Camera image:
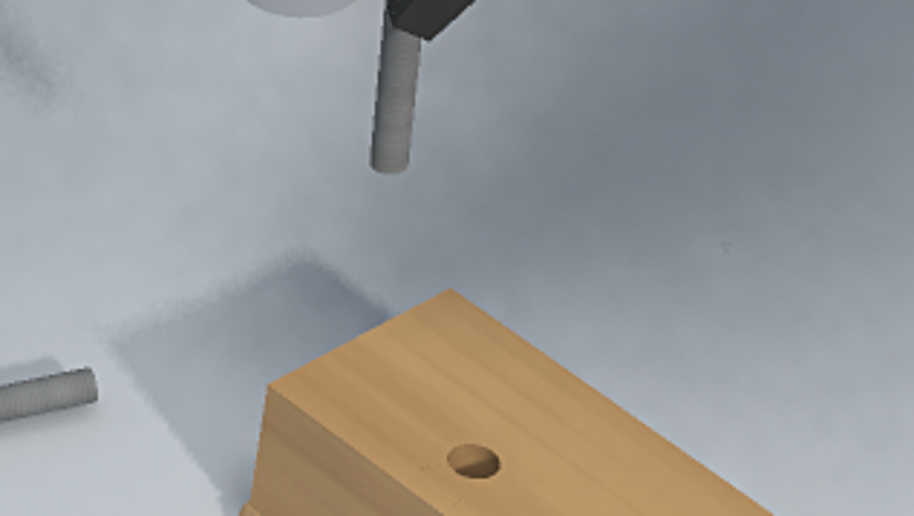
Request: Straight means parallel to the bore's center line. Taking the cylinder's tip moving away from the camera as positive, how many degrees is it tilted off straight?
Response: 3°
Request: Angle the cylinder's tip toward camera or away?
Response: toward
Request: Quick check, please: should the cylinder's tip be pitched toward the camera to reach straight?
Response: Yes
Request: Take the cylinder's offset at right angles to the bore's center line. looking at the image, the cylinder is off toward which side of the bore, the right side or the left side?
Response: the left side
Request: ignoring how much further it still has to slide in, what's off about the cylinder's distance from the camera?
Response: it's too far
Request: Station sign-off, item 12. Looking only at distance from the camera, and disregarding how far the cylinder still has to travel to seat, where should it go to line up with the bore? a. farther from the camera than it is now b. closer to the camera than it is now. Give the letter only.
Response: b
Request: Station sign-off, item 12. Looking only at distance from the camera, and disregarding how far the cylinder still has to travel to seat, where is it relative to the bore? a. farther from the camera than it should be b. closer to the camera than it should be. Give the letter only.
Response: a
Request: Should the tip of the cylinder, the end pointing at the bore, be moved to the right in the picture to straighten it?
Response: No
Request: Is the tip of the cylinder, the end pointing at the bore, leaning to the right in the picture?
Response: Yes
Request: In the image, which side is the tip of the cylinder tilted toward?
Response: Right
